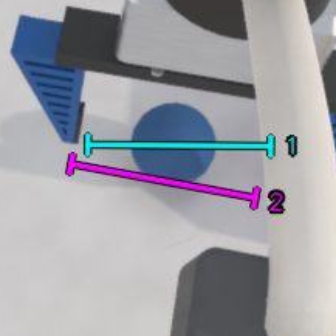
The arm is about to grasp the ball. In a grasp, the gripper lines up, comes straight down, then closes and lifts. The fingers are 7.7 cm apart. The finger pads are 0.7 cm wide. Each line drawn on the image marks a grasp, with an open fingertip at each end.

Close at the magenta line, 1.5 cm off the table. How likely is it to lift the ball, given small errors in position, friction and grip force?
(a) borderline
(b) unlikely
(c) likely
b
